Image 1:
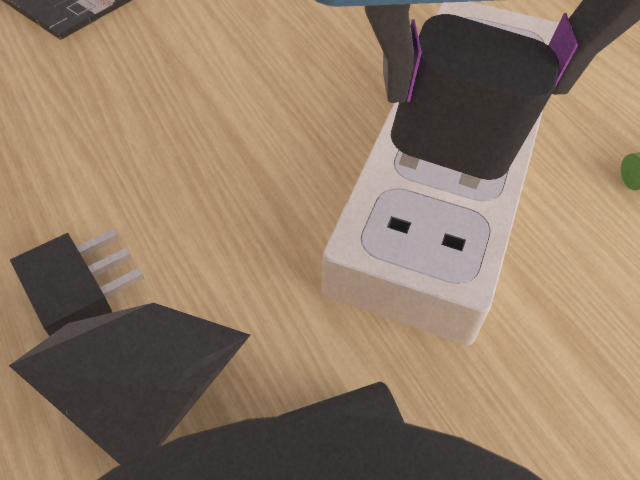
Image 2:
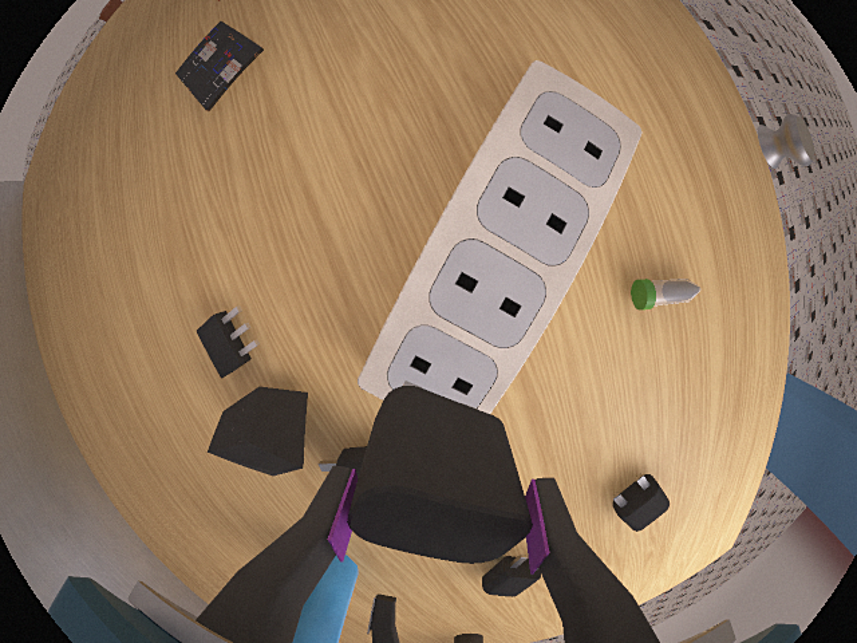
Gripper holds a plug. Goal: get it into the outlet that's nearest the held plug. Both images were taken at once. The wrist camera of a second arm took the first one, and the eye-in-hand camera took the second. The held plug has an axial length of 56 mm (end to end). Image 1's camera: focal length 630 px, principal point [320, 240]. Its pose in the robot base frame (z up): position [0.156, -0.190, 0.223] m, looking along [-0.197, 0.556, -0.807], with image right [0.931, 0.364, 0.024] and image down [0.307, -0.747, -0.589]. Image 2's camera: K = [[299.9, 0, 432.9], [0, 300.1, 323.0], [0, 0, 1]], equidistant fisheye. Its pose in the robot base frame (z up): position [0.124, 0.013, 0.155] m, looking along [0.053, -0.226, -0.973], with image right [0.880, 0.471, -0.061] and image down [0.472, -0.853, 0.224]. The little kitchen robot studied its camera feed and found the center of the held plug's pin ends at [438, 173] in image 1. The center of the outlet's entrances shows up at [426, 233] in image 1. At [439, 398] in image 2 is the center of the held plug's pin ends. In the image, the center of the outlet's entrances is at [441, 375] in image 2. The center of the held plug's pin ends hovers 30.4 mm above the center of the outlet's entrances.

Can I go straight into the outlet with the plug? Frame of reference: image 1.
Not yet. Swing the plug's back end 5° to the left and 4° away from the viewer, pivoting on its tip. Twist it 3° clockwise, as seen from its back end. Shift the plug 0.0014 m to the right and 0.0036 m toward the viewer. Then push it straight in.

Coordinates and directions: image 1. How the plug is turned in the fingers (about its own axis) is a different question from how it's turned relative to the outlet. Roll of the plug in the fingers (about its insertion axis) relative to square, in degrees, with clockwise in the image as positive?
24°

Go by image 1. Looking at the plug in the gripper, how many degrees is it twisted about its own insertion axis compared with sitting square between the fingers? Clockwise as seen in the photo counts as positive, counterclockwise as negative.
24°

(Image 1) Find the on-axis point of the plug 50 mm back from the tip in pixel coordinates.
[481, 69]

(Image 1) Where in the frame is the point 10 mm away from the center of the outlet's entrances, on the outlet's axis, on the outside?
[430, 217]

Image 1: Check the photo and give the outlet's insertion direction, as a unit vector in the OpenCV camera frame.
[-0.02, 0.59, 0.81]

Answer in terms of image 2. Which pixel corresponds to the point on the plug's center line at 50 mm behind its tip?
[441, 514]

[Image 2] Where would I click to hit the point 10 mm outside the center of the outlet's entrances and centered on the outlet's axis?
[440, 384]

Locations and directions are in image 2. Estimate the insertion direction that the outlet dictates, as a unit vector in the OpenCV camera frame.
[0.06, -0.22, 0.97]

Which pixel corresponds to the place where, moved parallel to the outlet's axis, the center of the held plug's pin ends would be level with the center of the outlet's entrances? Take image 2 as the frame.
[442, 368]

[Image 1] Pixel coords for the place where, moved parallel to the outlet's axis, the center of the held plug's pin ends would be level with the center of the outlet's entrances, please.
[424, 225]
